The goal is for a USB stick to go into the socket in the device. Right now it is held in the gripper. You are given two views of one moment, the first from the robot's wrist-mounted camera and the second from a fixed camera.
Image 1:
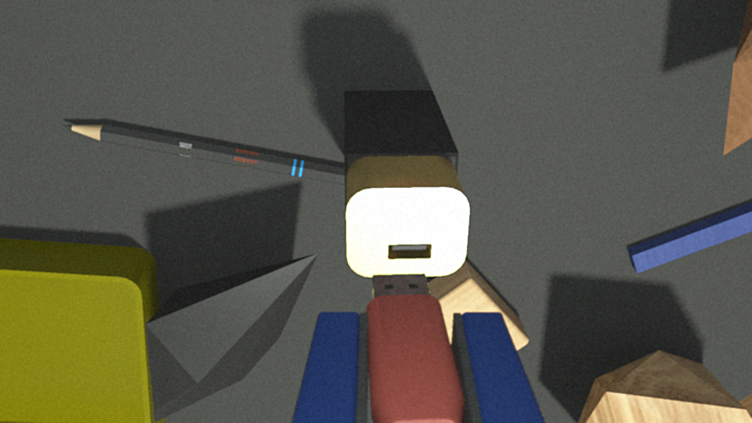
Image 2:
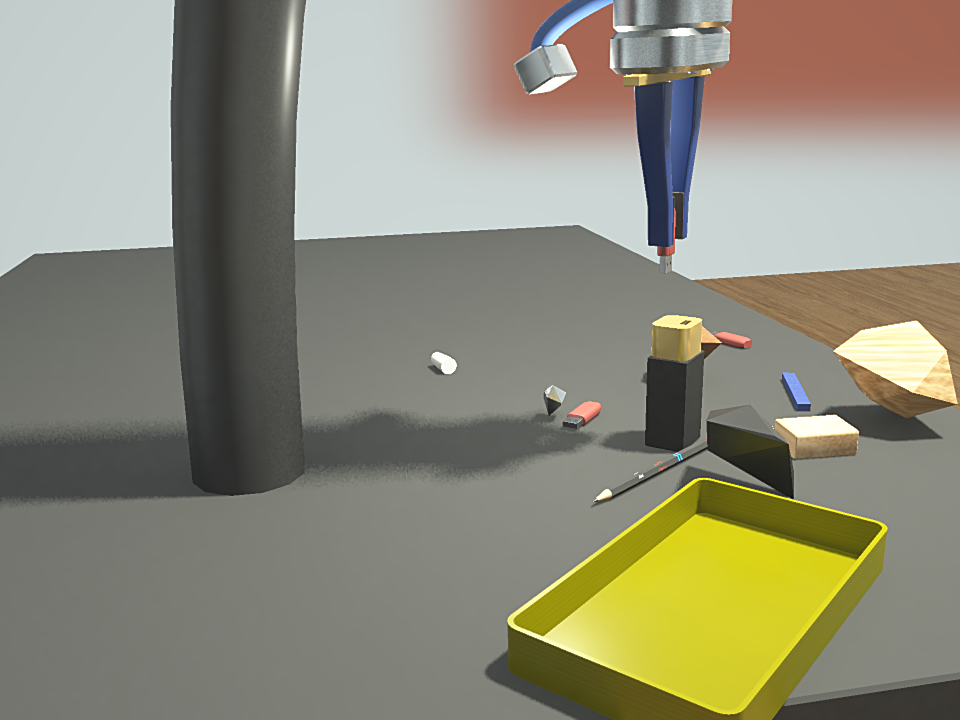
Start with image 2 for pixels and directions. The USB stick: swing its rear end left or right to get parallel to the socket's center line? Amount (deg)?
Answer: 1 degree right

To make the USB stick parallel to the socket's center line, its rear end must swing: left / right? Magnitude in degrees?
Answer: 1 degree right

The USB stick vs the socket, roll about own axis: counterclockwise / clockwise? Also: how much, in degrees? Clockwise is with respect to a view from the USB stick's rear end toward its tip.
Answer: 0 degrees
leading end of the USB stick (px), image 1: (398, 281)
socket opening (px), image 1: (409, 251)
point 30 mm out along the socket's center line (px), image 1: (420, 314)
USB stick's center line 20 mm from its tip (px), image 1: (406, 335)
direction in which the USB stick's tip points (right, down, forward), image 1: [-0.05, -0.43, 0.90]
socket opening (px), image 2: (685, 322)
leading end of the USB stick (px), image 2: (665, 271)
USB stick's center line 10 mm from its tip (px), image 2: (665, 257)
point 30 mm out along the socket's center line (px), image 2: (687, 280)
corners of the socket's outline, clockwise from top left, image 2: (678, 324), (685, 320), (692, 320), (686, 324)
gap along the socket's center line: 35.8 mm
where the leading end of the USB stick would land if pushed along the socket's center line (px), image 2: (664, 322)
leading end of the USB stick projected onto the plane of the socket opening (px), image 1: (388, 209)
